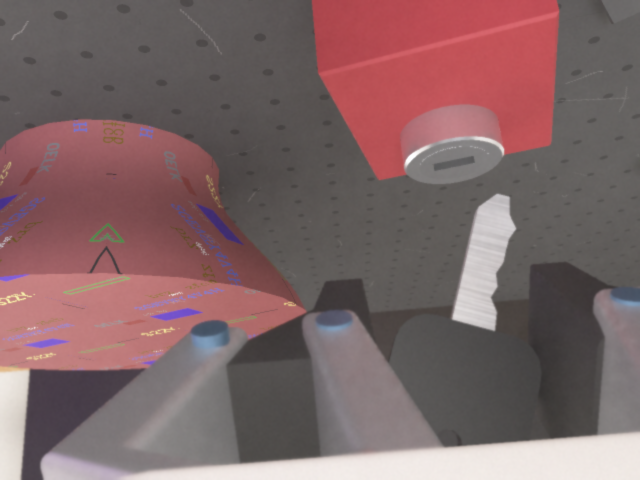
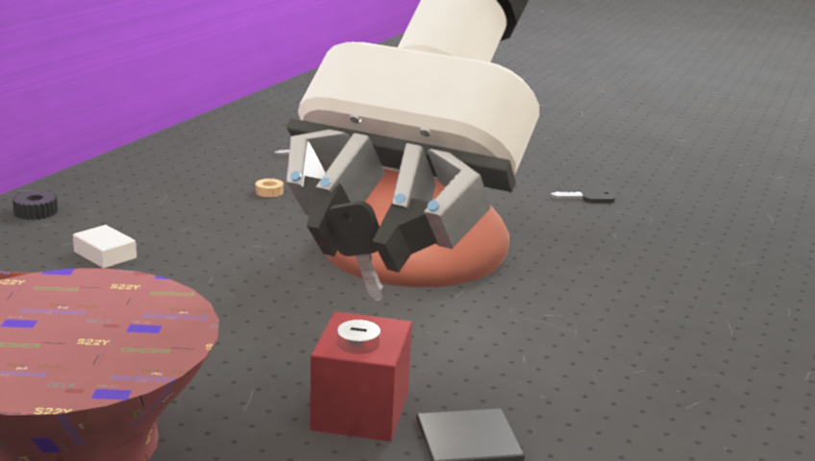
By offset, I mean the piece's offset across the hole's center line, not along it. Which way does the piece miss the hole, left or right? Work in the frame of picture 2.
right
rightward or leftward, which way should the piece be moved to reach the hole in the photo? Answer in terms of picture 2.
leftward
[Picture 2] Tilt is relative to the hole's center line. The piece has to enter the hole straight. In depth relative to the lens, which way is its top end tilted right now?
Away from the lens
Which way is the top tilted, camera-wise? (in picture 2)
Away from the camera.
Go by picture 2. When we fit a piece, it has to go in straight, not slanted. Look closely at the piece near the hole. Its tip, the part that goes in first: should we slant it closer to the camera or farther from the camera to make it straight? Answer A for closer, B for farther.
B
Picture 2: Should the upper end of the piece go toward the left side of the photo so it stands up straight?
No
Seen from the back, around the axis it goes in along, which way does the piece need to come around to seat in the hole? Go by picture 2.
Counterclockwise
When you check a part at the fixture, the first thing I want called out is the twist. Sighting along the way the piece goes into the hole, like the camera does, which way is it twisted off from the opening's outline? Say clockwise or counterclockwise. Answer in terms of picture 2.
clockwise
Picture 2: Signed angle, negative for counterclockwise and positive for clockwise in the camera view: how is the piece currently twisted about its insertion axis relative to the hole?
16.0°
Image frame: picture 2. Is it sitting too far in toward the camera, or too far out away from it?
Too far out away from it
